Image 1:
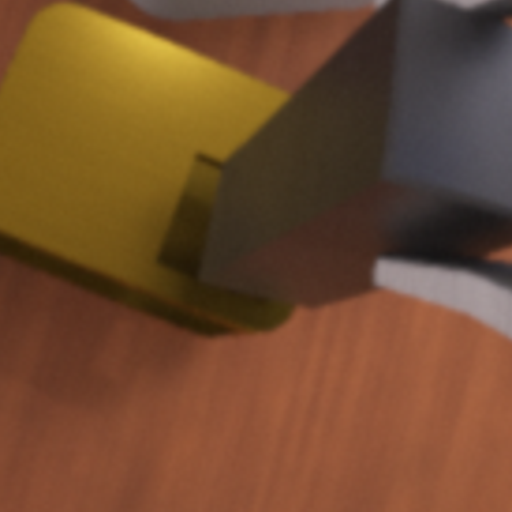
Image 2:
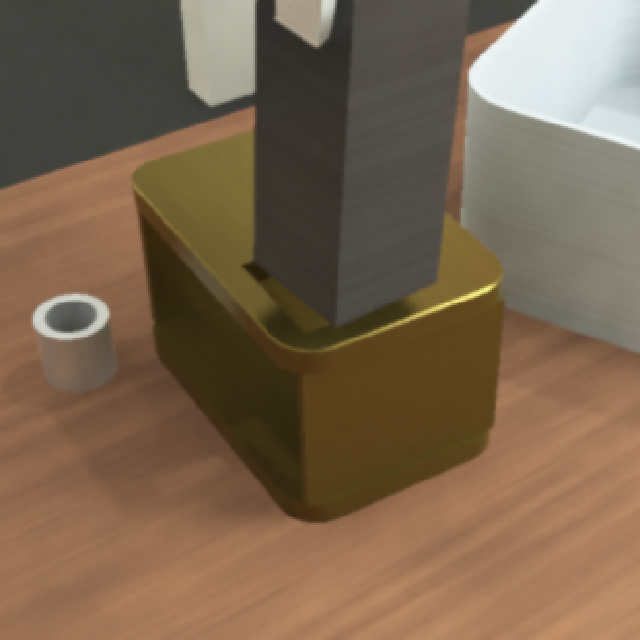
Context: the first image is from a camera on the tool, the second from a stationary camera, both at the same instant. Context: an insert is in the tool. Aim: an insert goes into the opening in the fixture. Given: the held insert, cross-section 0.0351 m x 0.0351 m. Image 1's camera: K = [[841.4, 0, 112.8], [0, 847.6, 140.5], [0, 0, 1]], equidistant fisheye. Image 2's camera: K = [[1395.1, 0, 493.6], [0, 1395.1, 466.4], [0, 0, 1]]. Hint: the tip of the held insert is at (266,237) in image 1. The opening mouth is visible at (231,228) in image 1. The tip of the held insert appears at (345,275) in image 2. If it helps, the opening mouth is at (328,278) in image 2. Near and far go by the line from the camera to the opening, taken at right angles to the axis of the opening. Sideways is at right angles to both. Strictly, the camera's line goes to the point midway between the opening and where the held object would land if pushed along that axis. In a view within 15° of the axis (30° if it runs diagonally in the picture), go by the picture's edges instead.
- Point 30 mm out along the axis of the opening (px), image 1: (259,211)
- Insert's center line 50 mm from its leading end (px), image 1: (335,197)
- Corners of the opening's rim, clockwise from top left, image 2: (240,264), (350,228), (417,291), (304,333)
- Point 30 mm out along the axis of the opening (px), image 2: (326,185)
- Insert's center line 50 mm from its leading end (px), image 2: (355,110)
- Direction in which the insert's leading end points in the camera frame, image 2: [-0.12, 0.72, 0.68]
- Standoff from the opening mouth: 7 mm
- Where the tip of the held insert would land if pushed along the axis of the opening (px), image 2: (345,295)
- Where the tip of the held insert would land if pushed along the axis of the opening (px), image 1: (259,240)
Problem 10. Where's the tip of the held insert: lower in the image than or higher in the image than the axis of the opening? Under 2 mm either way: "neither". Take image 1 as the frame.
Lower
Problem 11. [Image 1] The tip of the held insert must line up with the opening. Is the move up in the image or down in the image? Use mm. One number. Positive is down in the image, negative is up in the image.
-7
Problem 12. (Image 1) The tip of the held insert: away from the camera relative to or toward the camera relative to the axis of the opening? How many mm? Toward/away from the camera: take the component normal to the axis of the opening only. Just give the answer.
Away, 6 mm
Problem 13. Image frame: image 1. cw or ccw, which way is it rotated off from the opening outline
ccw
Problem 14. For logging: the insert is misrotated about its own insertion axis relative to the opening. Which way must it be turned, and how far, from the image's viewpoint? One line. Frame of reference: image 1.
clockwise 8 degrees
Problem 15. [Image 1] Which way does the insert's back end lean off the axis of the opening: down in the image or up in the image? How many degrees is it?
Up, 1°
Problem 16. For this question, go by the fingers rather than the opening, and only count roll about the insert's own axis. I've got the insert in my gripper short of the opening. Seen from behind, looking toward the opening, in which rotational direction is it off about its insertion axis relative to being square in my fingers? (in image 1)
Clockwise
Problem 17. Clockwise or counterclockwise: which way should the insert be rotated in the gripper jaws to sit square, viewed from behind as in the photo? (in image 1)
Counterclockwise
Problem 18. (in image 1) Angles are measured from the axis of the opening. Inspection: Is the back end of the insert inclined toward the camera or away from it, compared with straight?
The back end is inclined 3° away from the camera.
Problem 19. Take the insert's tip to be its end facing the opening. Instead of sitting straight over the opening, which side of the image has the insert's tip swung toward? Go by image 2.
Left
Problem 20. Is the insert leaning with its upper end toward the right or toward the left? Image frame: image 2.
Its upper end is leaning toward the right.
